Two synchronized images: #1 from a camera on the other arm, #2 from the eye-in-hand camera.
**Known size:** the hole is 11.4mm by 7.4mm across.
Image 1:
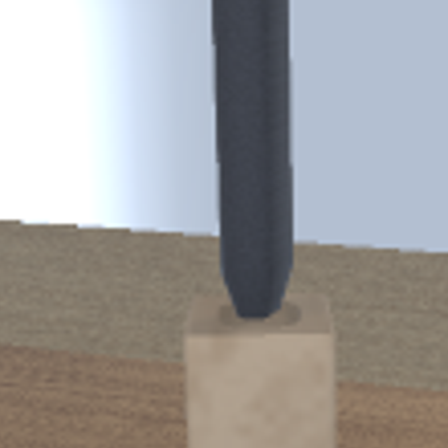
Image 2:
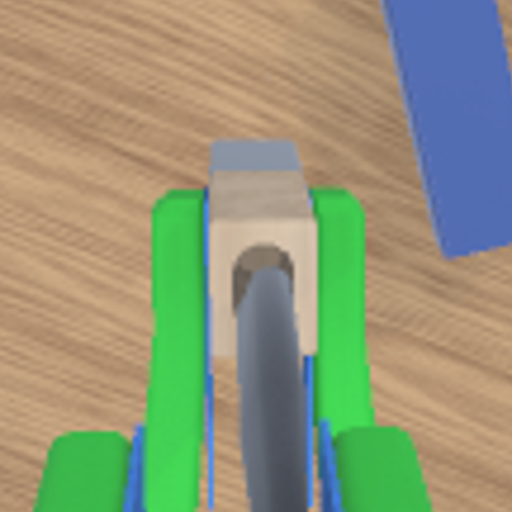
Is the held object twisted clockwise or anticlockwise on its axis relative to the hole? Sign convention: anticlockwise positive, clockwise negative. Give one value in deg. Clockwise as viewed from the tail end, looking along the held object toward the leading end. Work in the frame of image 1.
-22.2
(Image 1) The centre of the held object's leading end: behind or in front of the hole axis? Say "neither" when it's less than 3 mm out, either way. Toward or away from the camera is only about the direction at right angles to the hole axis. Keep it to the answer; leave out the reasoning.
neither
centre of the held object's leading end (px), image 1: (259, 312)
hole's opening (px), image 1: (259, 313)
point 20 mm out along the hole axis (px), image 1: (254, 84)
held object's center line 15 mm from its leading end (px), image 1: (254, 142)
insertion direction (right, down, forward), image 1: [0.01, 0.95, 0.30]
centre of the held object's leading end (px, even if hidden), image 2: (263, 293)
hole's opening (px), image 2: (263, 289)
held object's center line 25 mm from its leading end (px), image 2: (268, 354)
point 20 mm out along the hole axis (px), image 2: (268, 331)
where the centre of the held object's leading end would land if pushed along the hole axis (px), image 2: (263, 292)
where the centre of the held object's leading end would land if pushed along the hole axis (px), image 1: (259, 314)
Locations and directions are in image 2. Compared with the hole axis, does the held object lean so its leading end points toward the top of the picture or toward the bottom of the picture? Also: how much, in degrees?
1.9° up
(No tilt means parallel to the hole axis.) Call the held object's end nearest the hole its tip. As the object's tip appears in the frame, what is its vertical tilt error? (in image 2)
Tip tilted up
